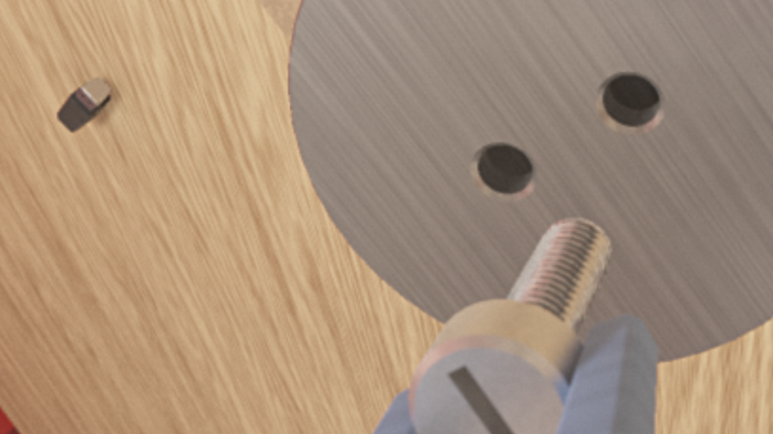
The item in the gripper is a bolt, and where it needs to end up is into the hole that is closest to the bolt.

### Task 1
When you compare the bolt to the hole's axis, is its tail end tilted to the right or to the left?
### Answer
left
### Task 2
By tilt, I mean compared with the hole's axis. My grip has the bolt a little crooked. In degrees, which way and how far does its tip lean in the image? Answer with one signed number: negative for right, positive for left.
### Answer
-5°
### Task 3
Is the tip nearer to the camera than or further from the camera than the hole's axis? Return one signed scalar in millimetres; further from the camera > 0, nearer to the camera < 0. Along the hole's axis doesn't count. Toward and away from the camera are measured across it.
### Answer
-4
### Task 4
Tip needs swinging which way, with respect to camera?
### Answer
Toward the camera.
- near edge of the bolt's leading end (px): [587, 219]
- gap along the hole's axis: 44 mm
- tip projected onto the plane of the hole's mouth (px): [634, 80]
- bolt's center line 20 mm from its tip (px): [528, 342]
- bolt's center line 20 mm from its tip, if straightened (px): [539, 361]
